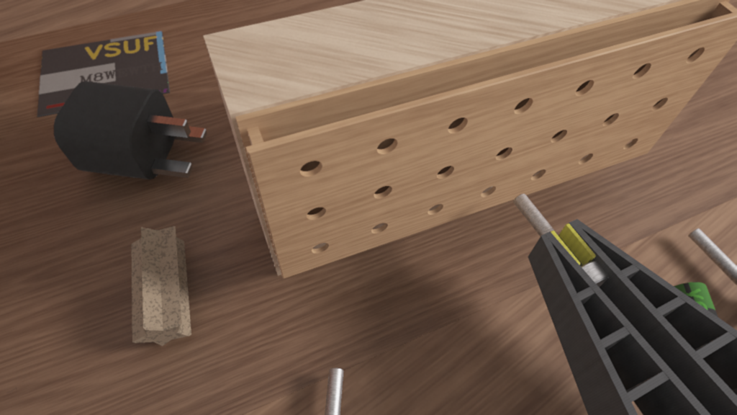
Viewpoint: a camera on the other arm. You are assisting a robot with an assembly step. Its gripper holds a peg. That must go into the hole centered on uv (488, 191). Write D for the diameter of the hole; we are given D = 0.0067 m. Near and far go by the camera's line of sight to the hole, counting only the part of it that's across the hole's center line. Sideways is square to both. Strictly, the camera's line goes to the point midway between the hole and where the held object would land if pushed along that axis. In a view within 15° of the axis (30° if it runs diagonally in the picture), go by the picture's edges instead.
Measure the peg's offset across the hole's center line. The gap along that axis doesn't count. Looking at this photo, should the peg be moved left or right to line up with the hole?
It should be moved left.
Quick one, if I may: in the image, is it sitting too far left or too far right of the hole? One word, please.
right
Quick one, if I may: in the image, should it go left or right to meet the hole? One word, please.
left
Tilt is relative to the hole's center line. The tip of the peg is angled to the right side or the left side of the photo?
It is angled to the left side.
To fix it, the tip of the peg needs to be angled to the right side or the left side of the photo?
It needs to be angled to the right side.
